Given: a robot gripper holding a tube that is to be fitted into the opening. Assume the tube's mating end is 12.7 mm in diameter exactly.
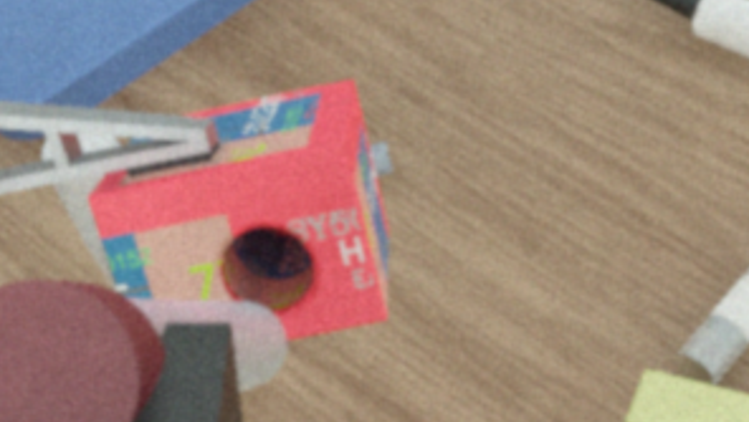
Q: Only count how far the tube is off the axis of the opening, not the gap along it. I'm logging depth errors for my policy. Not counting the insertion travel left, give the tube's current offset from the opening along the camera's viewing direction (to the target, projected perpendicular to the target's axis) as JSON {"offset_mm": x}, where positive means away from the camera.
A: {"offset_mm": 4.1}

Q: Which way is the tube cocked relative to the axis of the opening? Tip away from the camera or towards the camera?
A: away

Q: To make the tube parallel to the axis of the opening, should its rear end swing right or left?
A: right

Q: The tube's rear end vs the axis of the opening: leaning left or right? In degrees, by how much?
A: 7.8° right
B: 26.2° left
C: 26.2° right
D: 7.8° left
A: D
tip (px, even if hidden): [245, 344]
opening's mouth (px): [266, 273]
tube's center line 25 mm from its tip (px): [216, 349]
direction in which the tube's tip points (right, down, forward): [0.01, -0.07, 1.00]
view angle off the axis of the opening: 19.3°
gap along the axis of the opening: 21.8 mm
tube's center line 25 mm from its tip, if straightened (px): [226, 413]
